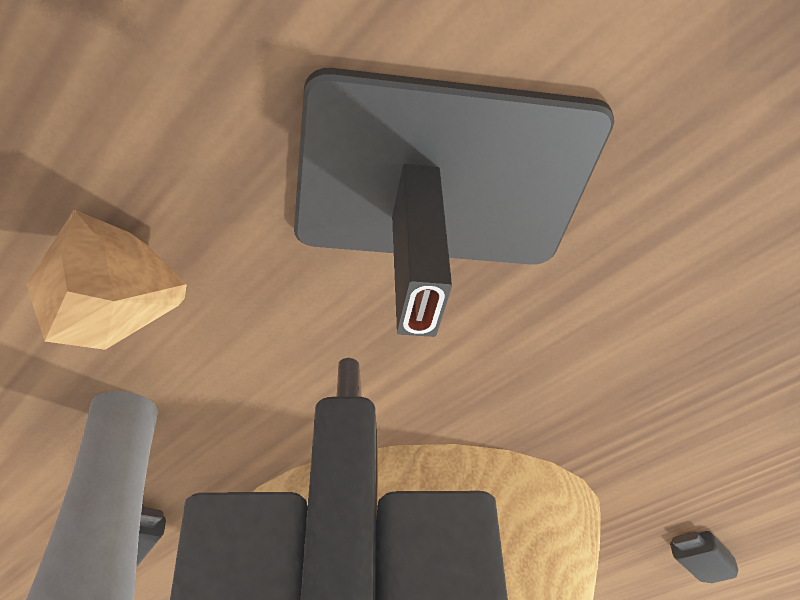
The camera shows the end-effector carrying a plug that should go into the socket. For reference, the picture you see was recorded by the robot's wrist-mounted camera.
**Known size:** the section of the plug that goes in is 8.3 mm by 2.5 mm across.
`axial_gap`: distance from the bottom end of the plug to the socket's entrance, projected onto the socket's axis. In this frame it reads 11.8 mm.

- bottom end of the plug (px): (350, 376)
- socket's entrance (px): (423, 310)
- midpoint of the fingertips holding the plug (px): (342, 515)
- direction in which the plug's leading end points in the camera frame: [-0.01, -0.77, 0.64]
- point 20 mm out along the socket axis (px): (432, 442)
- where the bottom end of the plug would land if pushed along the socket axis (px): (350, 302)
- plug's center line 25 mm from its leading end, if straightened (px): (348, 580)

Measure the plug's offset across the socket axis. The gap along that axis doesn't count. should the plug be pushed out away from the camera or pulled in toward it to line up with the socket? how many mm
pushed out away from the camera, 2.3 mm

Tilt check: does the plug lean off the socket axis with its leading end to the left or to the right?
right

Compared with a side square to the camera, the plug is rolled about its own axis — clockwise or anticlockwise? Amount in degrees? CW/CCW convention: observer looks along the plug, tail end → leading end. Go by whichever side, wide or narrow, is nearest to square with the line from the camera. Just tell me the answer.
anticlockwise, 5 deg

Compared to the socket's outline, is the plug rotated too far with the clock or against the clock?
against

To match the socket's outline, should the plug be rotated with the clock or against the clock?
with
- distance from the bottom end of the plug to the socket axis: 9.9 mm
